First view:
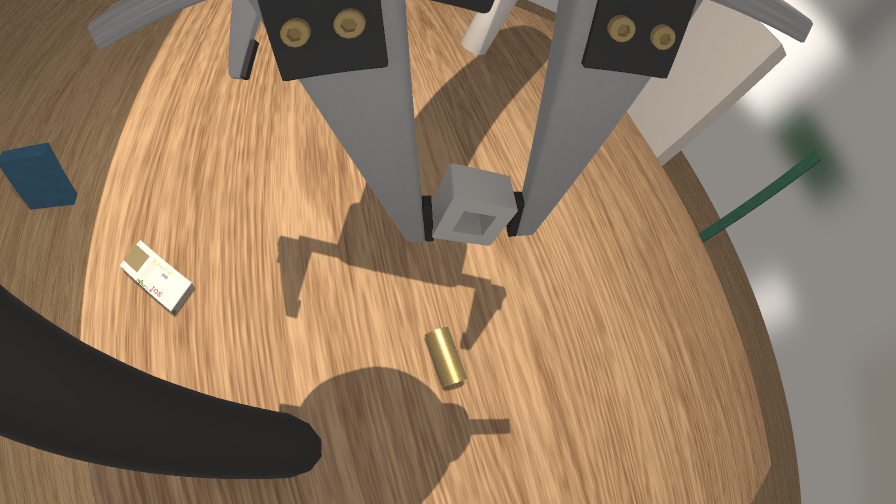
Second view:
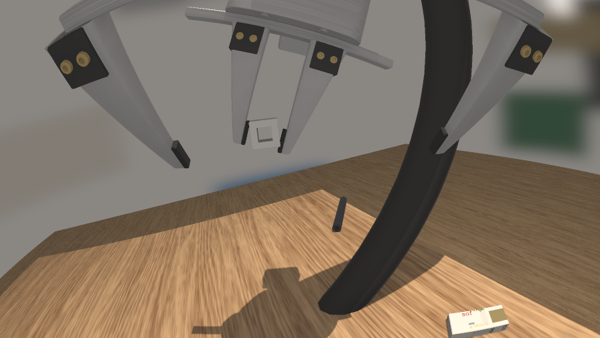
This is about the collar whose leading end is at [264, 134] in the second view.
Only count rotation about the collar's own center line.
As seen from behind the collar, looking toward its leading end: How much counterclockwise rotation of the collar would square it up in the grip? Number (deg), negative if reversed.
19.8

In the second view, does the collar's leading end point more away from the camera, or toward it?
Toward
